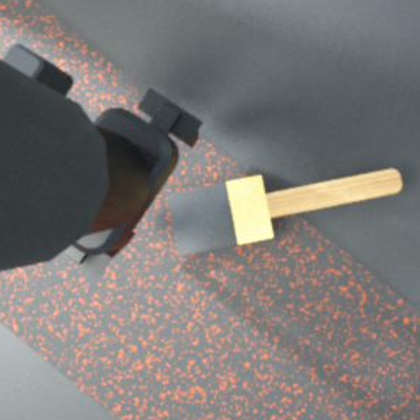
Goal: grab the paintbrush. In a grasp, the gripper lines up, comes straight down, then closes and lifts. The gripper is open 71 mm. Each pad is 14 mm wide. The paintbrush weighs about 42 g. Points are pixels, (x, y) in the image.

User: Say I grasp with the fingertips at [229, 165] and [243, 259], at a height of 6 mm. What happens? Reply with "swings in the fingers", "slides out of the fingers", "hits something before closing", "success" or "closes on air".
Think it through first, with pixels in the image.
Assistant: Way in: clear.
The fingers overlap it by 7 mm from their tips.
Width at the pads: 46 mm
Once gripped, the pads press on it head-on.
Weight: about 42 g
Center of mass: [264, 206], 22 mm horizontally from the middle of where it's gripped
The pads can hold that.
Answer: success
